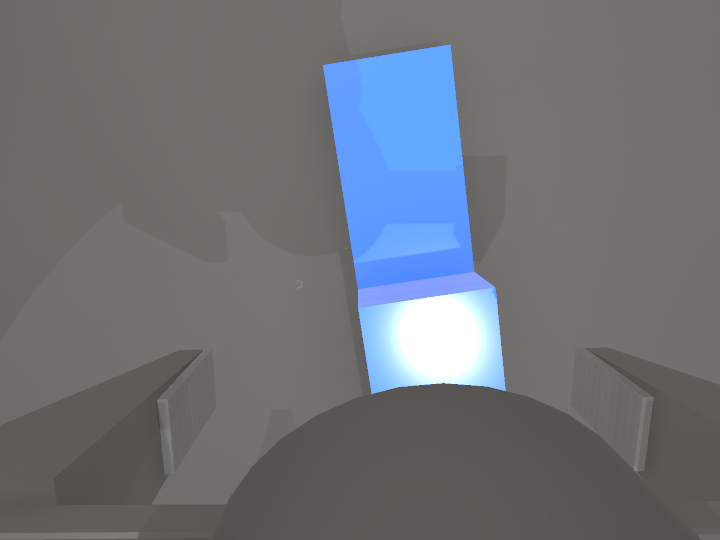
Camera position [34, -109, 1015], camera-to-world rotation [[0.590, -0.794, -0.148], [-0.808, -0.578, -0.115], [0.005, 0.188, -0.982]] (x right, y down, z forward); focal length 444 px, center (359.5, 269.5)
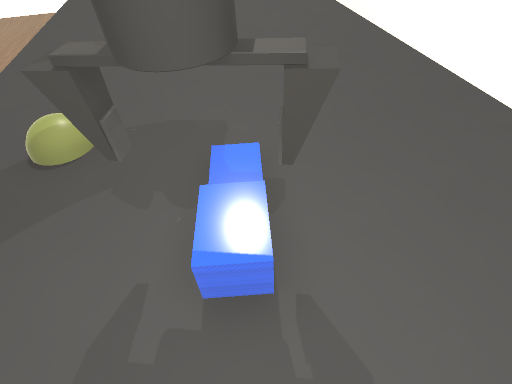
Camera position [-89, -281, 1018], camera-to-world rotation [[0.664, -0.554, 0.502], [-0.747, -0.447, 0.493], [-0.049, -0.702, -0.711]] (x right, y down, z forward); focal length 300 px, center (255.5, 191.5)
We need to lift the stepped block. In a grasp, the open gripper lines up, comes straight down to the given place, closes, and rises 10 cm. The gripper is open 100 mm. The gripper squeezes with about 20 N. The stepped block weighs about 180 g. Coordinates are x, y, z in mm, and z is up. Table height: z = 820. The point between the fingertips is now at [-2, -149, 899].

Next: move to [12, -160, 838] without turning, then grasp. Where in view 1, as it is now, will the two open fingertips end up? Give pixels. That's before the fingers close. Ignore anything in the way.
[304, 304] and [545, 303]

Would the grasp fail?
No.

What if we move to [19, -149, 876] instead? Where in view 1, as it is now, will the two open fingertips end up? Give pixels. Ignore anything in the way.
[273, 297] and [583, 295]

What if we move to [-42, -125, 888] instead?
[91, 420] and [413, 418]

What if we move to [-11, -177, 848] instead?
[303, 380] and [552, 378]

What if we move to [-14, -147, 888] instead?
[199, 388] and [525, 387]

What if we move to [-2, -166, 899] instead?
[265, 411] and [617, 409]

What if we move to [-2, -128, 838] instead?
[219, 287] and [464, 286]

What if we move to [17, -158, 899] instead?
[280, 343] and [642, 341]

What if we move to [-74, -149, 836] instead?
[171, 440] and [398, 439]
